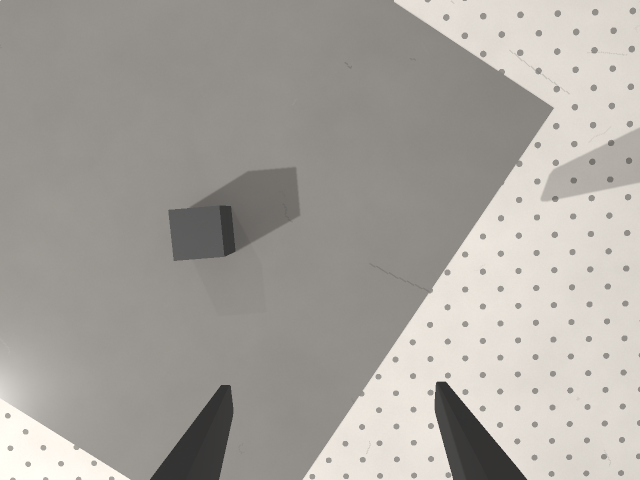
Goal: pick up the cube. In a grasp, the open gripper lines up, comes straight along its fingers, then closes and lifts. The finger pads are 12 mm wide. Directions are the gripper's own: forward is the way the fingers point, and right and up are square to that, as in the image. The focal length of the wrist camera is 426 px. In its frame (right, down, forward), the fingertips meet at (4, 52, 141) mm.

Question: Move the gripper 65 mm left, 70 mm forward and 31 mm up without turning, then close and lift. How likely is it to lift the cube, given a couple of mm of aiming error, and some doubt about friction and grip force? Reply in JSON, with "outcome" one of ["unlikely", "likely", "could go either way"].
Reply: {"outcome": "unlikely"}
